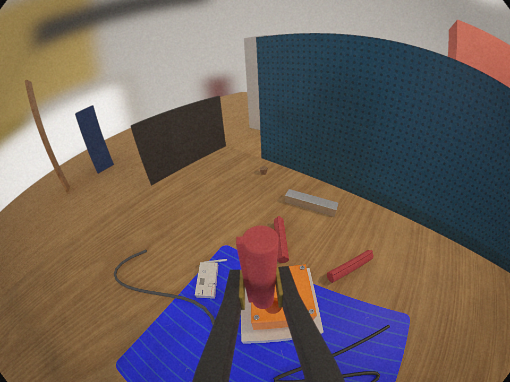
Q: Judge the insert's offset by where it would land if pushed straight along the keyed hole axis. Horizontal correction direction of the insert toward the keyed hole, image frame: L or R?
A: R
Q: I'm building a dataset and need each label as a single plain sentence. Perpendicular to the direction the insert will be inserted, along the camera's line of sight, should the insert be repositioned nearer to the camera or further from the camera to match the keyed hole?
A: It should be repositioned further from the camera.
